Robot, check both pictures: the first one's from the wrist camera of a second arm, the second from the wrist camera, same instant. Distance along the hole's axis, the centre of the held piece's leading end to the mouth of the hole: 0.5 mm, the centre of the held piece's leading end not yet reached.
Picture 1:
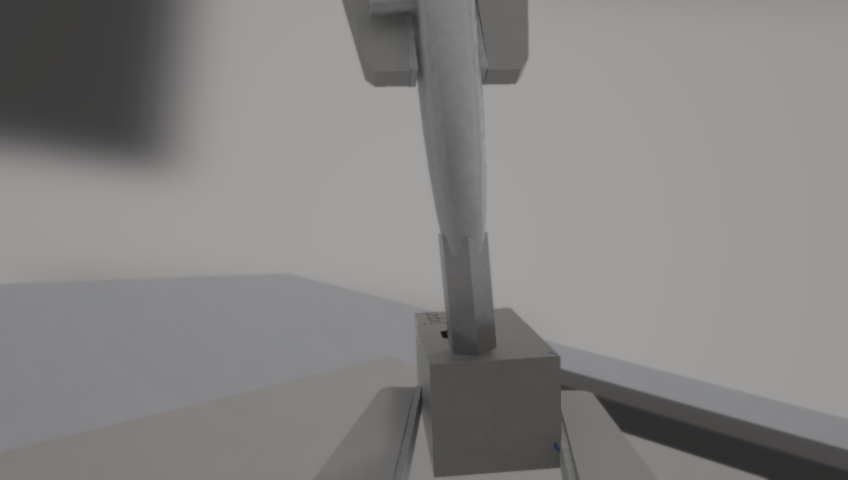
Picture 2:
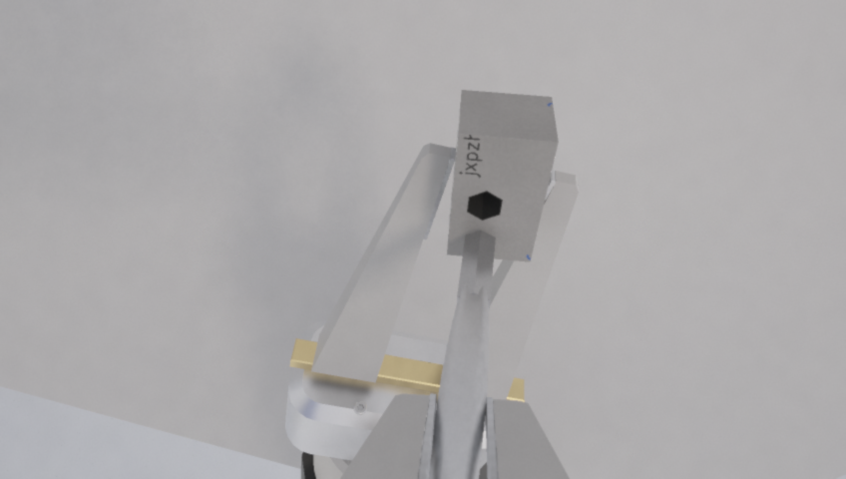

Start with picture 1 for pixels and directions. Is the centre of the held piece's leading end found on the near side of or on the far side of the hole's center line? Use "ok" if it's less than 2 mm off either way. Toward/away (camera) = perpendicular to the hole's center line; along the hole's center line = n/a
near side
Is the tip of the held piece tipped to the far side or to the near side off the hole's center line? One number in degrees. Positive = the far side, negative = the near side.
4
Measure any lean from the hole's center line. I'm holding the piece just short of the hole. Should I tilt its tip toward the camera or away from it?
Toward the camera.
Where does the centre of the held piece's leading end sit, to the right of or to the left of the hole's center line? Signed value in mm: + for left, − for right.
-1.7
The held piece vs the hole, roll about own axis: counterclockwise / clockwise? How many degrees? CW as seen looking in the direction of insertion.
counterclockwise, 4°
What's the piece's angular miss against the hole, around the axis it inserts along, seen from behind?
4 degrees counterclockwise
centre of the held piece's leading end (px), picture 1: (472, 347)
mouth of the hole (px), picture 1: (462, 333)
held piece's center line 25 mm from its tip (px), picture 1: (459, 197)
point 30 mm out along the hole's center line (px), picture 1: (456, 168)
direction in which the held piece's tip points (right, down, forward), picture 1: [0.10, 0.98, 0.17]
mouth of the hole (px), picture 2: (484, 205)
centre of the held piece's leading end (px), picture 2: (480, 241)
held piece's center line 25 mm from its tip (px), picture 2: (470, 326)
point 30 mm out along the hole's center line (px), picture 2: (483, 306)
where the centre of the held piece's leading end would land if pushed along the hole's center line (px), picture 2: (480, 240)
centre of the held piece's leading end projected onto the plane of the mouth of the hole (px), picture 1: (472, 350)
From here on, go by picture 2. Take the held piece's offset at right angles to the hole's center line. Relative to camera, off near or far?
Far
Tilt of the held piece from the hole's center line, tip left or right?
right
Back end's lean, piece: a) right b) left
b
